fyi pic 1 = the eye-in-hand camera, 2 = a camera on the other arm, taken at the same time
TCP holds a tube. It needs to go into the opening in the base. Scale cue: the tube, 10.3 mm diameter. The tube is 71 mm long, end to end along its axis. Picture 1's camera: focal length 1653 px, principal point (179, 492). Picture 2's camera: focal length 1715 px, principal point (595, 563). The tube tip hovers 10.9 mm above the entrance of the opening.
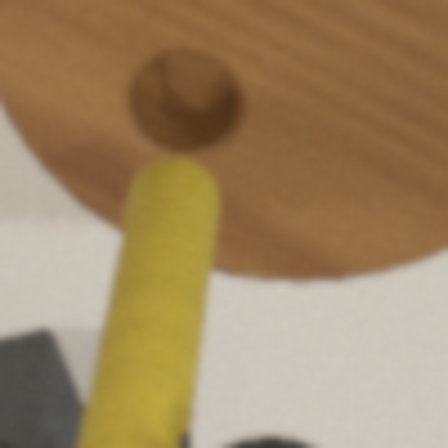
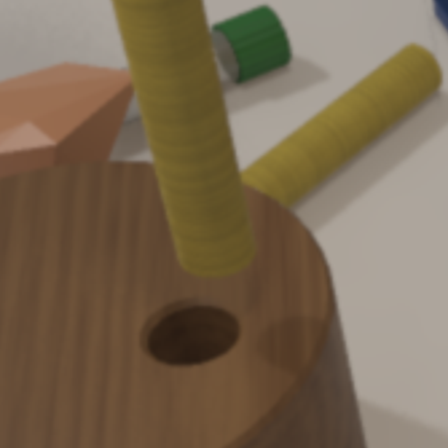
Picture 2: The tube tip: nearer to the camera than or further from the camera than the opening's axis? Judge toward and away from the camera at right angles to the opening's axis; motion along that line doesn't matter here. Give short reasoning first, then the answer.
Picture 2: tip at (217, 252), opening at (192, 330)
Picture 1: tip at (174, 198), opening at (183, 106)
Let g be the gap along the axis, d the offset away from picture 2's camera, and s the offset to the right in picture 2
s ≈ 6.0 mm
In picture 2 it looks 9.2 mm out along the axis: 0.78 g + 0.62 d - 0.01 s = 9.2
In picture 1 it looks -0.5 mm across the axis (right is positive): 0.96 d - 0.27 s = -0.5
Solving: g = 10.9 mm, d = 1.2 mm
So: Further

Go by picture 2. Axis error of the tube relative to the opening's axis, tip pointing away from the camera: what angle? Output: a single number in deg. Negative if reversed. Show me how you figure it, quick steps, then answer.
If it were straight, the tube would be seen about 54° from end-on
It's seen about 51° from end-on
Its rear end leans 54 - 51 = 3° nearer to the camera, so its tip points further from the camera
So: 3
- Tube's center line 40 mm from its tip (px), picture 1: (141, 405)
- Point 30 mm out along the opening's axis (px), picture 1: (177, 238)
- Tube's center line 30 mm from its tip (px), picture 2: (171, 59)
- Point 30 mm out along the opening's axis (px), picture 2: (138, 145)
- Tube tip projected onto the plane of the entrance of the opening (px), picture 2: (234, 315)
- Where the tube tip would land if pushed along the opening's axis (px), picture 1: (177, 153)

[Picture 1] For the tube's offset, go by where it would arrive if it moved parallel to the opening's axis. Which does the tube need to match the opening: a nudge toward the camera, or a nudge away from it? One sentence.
It needs a nudge toward the camera.

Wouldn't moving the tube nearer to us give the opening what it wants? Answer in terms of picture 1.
Yes
